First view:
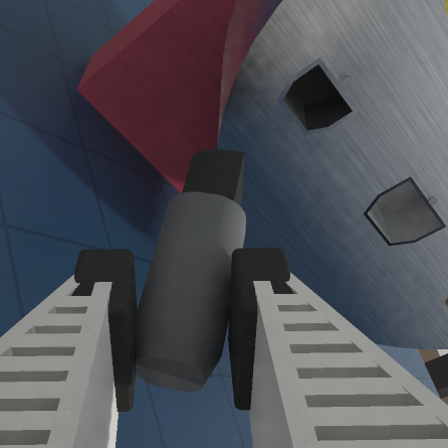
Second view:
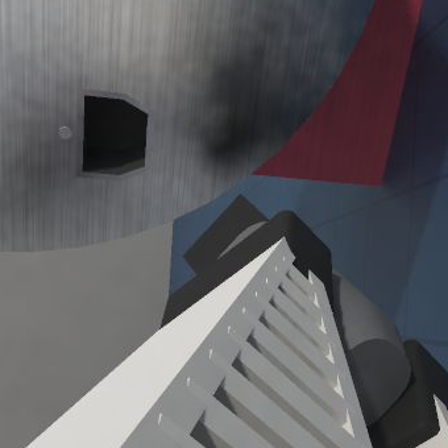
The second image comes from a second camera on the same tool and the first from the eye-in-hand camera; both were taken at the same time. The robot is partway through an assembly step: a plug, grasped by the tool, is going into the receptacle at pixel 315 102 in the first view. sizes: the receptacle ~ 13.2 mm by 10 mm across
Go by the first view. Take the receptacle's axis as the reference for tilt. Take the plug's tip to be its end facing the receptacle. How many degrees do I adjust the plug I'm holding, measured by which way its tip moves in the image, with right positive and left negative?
-10°
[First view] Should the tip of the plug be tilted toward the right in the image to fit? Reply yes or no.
no
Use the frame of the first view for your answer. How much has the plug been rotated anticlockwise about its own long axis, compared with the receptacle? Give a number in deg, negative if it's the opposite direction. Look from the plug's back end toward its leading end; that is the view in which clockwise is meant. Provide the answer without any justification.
-40
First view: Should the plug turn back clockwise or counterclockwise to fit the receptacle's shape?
counterclockwise
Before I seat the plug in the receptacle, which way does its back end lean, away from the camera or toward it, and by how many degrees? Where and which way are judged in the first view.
Away from the camera, by 13 degrees.
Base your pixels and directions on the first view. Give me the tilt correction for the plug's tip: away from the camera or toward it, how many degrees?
Away from the camera, 13°
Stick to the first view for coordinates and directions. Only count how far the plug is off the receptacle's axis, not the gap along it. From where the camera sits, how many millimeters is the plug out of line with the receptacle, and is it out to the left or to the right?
20.2 mm, to the left
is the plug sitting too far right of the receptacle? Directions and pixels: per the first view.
no
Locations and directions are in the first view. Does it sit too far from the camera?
Yes.
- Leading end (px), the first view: (218, 172)
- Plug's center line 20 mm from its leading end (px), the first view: (198, 255)
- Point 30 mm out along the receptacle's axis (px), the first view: (330, 182)
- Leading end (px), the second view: (232, 242)
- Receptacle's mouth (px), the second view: (115, 137)
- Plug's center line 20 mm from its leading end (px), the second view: (283, 297)
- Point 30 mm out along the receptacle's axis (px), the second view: (104, 217)
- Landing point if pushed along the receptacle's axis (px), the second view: (223, 192)
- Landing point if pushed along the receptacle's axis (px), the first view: (221, 124)
